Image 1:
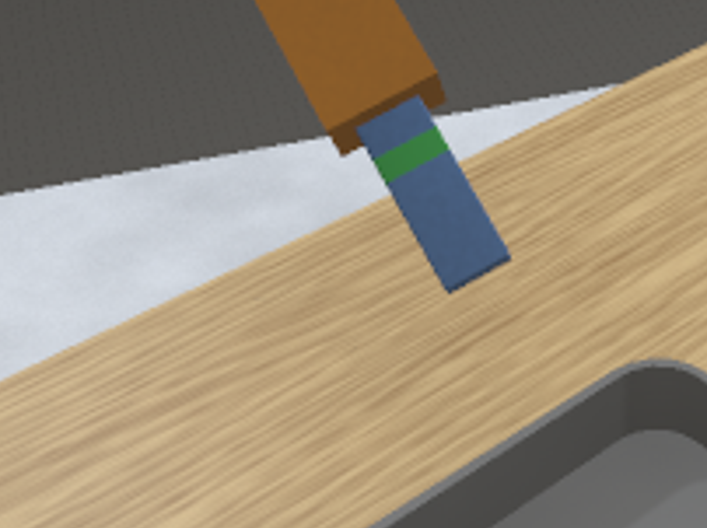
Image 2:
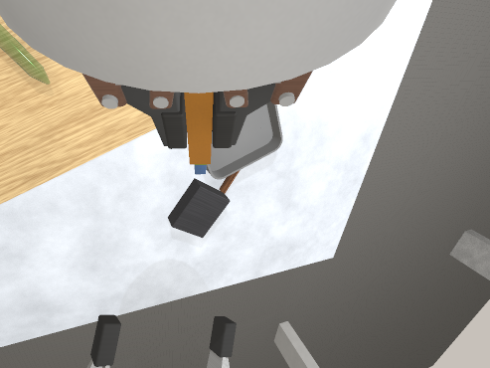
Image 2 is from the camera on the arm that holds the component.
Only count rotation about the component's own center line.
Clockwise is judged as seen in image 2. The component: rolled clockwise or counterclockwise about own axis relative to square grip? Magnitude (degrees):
0°
